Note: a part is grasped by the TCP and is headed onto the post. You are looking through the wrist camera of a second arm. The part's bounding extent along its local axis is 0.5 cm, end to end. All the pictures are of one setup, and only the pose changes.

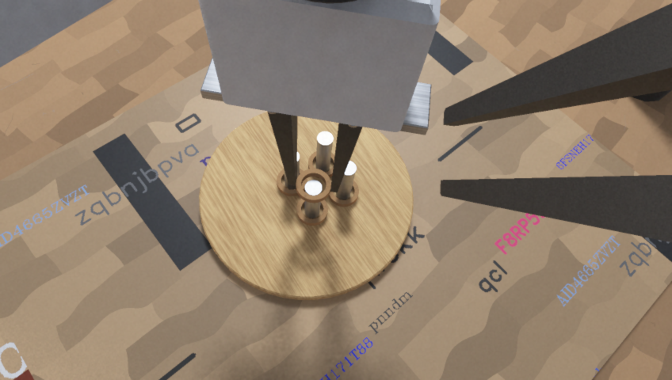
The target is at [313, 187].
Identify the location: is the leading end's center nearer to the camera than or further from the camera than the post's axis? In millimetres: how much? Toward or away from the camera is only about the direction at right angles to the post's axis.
0 mm
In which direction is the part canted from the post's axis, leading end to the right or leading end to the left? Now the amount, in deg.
0°
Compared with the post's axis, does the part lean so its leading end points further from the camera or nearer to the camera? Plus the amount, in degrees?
0°
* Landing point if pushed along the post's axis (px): [313, 187]
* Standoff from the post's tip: 0 mm

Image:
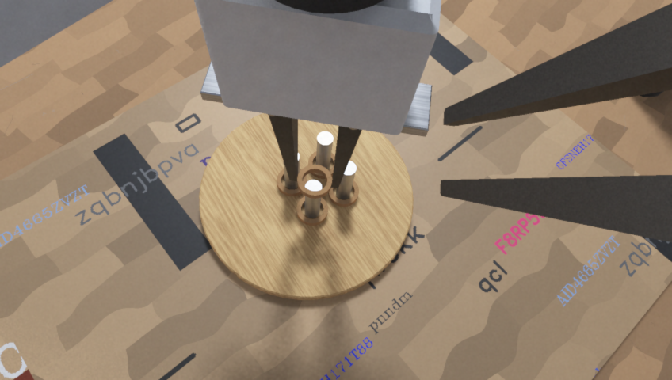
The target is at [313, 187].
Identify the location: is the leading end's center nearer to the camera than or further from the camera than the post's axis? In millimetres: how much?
Further, 3 mm
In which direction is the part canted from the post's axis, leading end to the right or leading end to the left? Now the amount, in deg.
0°
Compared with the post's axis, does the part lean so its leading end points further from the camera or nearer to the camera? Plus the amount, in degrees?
0°
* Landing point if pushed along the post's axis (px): [314, 183]
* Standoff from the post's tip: 0 mm

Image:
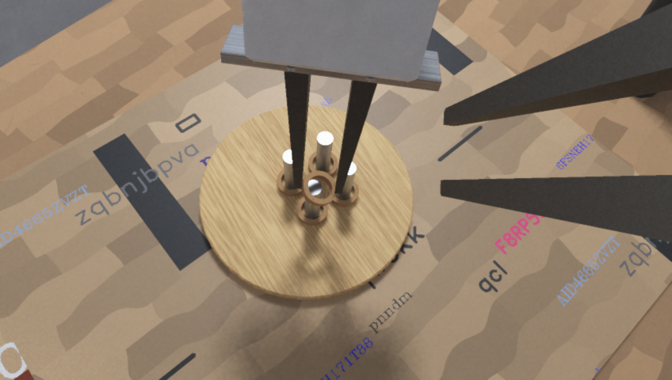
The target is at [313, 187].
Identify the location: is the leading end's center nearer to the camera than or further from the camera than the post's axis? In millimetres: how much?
Nearer, 3 mm
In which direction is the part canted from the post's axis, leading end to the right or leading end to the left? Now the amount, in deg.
Left, 17°
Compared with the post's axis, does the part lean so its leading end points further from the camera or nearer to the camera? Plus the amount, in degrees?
Further, 4°
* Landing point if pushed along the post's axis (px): [317, 192]
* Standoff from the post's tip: 3 mm

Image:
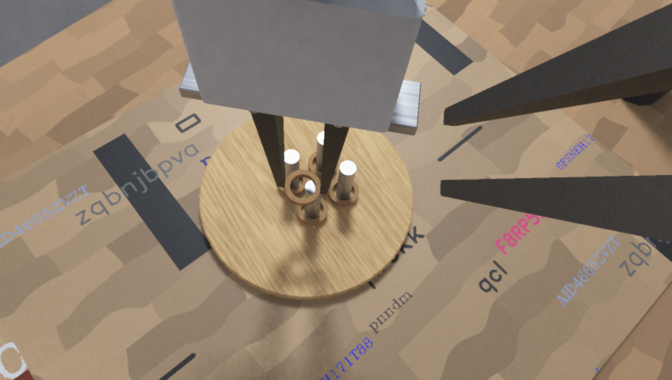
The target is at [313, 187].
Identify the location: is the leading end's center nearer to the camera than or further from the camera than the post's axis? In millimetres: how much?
Nearer, 5 mm
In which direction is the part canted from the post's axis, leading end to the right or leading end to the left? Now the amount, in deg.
Left, 3°
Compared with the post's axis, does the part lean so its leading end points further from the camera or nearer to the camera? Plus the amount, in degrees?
Further, 6°
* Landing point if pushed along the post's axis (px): [302, 193]
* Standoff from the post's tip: 7 mm

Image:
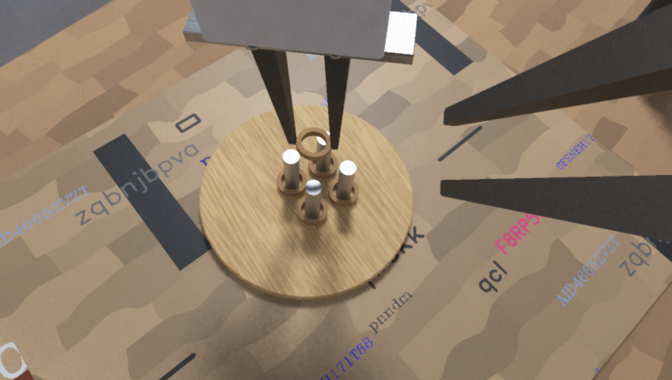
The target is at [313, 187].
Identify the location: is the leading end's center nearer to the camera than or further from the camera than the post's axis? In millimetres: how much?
Further, 21 mm
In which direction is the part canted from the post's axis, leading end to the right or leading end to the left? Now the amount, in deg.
Left, 2°
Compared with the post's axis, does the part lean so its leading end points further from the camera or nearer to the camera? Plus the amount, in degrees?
Nearer, 2°
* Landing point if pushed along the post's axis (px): [313, 158]
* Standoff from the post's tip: 15 mm

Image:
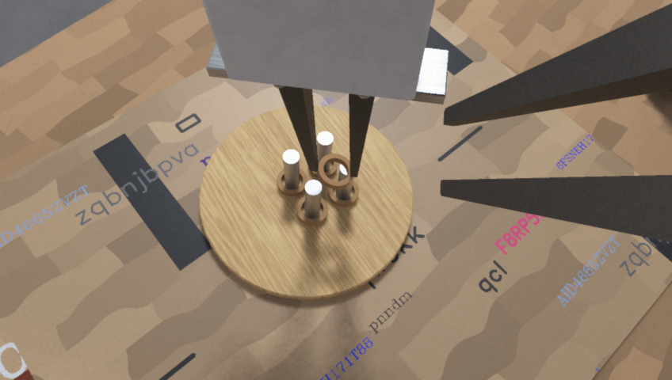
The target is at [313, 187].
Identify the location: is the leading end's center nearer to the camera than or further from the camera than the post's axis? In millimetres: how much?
Further, 4 mm
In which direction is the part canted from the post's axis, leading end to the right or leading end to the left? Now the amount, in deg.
Left, 10°
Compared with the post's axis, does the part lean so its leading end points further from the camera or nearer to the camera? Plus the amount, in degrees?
0°
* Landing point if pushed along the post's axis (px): [333, 183]
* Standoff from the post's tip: 14 mm

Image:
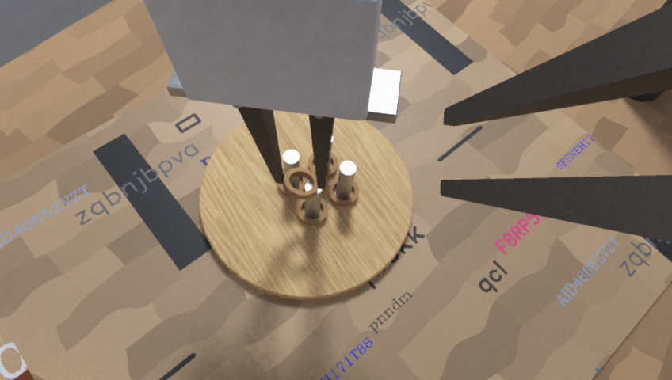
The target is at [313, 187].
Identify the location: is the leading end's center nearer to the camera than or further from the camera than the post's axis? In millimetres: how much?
Nearer, 1 mm
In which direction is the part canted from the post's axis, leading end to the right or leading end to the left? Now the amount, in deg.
Left, 11°
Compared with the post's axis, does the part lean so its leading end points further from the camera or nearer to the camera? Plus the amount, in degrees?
Nearer, 12°
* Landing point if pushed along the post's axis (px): [300, 188]
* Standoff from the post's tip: 3 mm

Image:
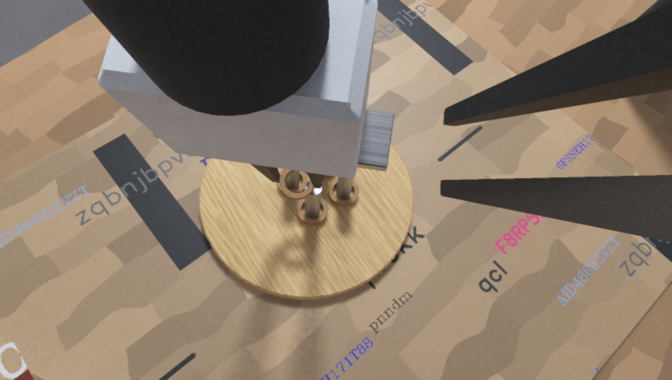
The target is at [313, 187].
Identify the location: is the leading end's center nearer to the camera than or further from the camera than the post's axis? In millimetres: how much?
Further, 2 mm
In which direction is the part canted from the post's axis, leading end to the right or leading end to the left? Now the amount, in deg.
Right, 5°
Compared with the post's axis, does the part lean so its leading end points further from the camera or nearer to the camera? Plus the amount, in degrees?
Further, 12°
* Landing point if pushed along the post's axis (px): [297, 184]
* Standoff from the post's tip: 3 mm
